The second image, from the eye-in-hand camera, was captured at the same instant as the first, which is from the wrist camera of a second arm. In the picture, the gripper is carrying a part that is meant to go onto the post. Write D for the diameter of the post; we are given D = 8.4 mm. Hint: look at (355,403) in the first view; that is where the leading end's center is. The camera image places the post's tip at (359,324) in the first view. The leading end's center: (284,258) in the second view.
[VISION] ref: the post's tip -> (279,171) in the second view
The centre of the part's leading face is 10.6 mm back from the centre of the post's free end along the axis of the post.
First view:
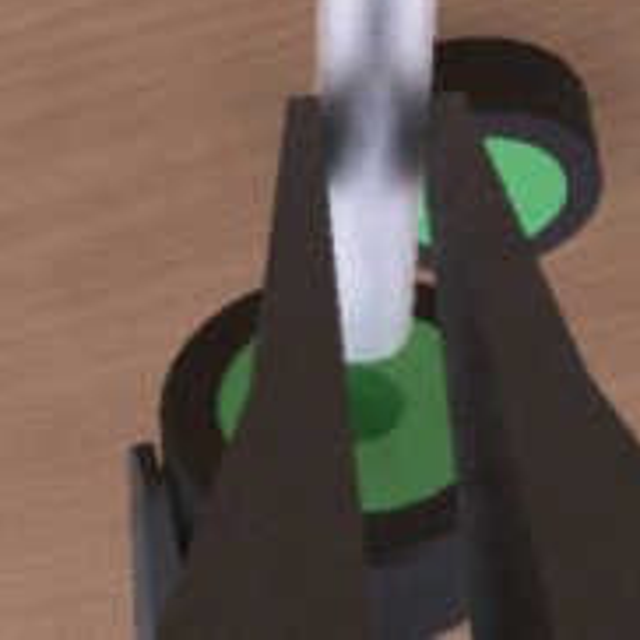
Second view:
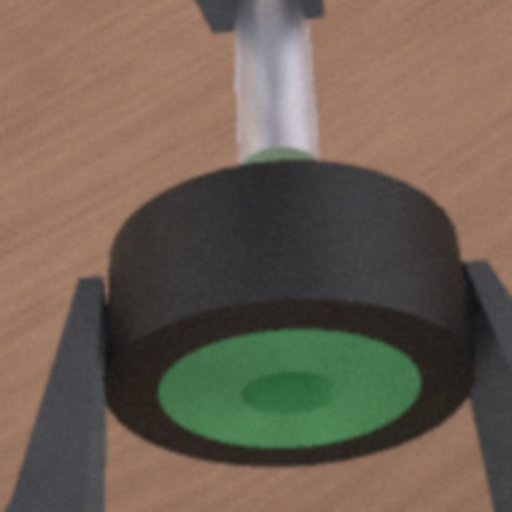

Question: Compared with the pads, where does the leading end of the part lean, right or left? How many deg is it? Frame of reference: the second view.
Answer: 2° right
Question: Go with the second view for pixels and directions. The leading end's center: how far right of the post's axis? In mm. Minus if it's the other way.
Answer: 0.1
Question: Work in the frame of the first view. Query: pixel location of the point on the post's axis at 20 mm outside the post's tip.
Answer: (350,467)
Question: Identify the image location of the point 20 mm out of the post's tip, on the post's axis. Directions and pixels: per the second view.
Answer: (287,342)
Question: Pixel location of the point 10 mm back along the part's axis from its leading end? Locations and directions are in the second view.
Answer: (287,347)
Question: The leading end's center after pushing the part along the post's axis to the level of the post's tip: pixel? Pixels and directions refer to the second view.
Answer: (279,171)
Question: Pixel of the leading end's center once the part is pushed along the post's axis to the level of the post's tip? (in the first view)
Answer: (360,324)
